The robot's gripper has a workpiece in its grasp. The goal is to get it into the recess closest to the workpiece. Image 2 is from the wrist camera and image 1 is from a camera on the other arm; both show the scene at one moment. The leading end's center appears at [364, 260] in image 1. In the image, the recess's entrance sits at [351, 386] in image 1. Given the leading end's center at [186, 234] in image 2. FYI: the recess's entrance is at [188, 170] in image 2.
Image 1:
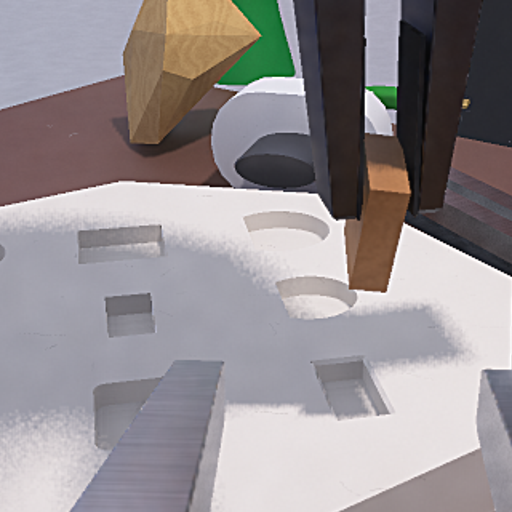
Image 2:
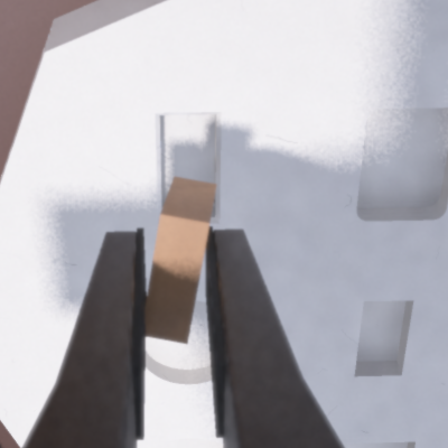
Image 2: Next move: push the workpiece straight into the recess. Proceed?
Not yet. Swing the workpiece's back end 5° to the right and 15° away from the viewer, pivoting on its leading end. Turn it 9° anticlockwise, as seen from its back end. Move the workpiece 4.0 mm away from the viewer. Then guide it straight in.

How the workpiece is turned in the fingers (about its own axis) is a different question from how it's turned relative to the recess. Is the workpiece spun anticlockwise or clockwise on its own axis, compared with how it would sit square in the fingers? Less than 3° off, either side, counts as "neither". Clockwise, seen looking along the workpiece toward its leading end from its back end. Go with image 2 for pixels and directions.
Clockwise
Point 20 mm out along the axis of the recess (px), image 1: [352, 297]
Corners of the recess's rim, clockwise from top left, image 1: [314, 362], [362, 357], [390, 411], [338, 418]
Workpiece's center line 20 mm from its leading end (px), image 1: [384, 169]
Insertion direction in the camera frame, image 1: [-0.01, 0.89, 0.46]
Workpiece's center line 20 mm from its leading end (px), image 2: [175, 277]
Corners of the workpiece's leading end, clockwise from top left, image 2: [174, 176], [216, 184], [197, 290], [156, 283]
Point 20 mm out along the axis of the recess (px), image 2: [191, 224]
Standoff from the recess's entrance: 29.6 mm
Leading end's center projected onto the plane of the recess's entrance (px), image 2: [181, 151]
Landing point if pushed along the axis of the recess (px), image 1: [361, 395]

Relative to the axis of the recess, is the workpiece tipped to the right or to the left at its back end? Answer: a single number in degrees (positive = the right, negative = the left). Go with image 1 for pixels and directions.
9
